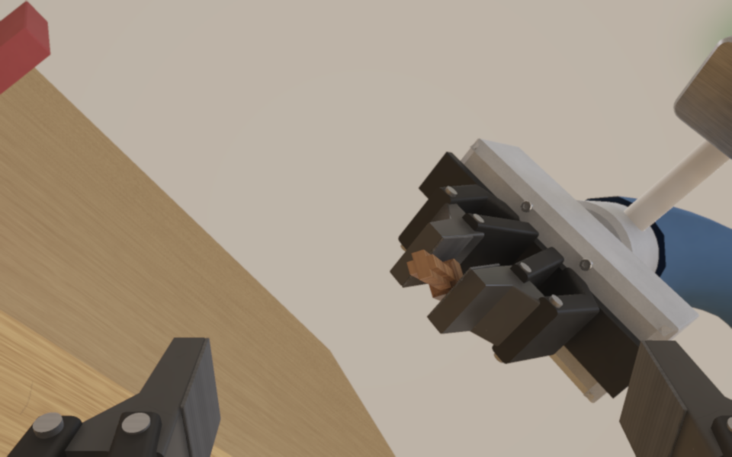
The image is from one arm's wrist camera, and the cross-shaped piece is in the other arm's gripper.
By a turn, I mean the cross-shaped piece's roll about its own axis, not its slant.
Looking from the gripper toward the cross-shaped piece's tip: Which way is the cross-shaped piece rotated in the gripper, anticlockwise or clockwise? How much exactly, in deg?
Anticlockwise, 25 deg
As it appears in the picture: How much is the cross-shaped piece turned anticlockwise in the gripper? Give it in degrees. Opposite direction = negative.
-25
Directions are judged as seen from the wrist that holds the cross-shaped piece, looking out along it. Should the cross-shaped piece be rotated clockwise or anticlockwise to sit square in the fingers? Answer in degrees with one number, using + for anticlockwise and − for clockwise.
-25
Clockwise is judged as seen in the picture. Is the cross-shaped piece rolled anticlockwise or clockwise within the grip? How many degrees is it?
Clockwise, 25 deg
